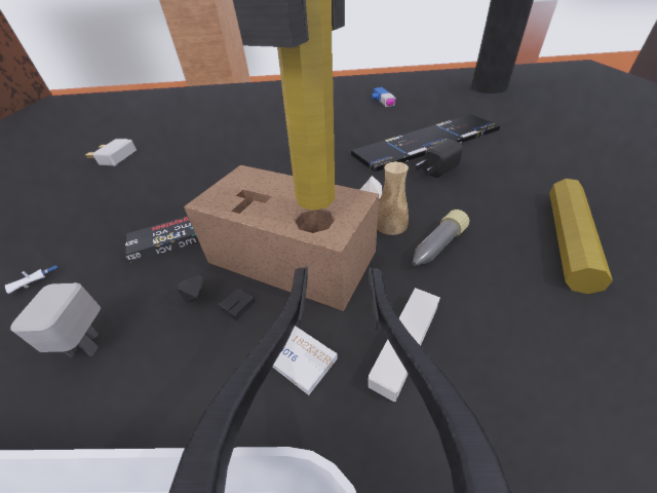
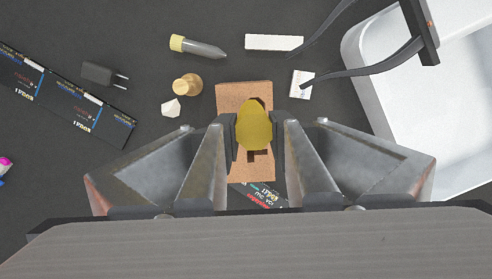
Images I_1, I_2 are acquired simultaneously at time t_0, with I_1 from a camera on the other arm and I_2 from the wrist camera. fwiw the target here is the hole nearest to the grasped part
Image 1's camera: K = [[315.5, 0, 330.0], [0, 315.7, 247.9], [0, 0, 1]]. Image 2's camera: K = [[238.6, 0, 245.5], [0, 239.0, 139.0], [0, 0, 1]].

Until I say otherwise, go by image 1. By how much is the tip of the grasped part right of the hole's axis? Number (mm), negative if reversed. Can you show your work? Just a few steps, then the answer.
Leading end at (315, 198), hole at (314, 219)
Gap along the axis ≈ 12.7 mm
Pushed straight in, it lands at (317, 215)
Its miss has a component of 2.8 px right
Scale that way ≈ 1.65 px/mm
Offset = 2.8 / 1.65 = 1.7 mm
Answer: 1.7
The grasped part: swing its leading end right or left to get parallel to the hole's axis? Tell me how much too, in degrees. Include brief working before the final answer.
Leading end at (315, 198)
50 mm back along its center line: (309, 110)
If it were straight, that would be at (306, 109)
The difference has a component of 2.4 px right
At about 2.11 px/mm, that's 2.4 / 2.11 = 1.1 mm
Its back end leans asin(1.1 / 50) = 1° that way, so its leading end points left
Answer: right, 1°
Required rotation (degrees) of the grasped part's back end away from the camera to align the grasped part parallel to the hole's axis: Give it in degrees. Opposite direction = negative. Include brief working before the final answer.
If it were straight, the grasped part would be seen about 57° from end-on
It's seen about 55° from end-on
Its back end leans 57 - 55 = 2° toward the camera, so its leading end points away from the camera
Answer: 2
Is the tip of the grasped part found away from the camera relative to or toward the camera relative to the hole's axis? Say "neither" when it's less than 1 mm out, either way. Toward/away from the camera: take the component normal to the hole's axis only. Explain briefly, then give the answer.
Leading end at (315, 198), hole at (314, 219)
Gap along the axis ≈ 12.7 mm
Pushed straight in, it lands at (317, 215)
Its miss has a component of 3.5 px away from the camera
Scale that way ≈ 0.99 px/mm
Offset = 3.5 / 0.99 = 3.5 mm
Answer: away
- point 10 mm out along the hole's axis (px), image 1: (313, 205)
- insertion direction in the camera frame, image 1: [0.05, 0.74, 0.67]
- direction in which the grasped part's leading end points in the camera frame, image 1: [0.03, 0.72, 0.69]
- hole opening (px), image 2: (254, 107)
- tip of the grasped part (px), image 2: (251, 110)
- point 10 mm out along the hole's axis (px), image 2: (255, 109)
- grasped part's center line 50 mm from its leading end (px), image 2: (252, 117)
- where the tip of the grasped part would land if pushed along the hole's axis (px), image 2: (251, 108)
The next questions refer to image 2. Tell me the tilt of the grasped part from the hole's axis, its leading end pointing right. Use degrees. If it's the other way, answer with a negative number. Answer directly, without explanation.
-1
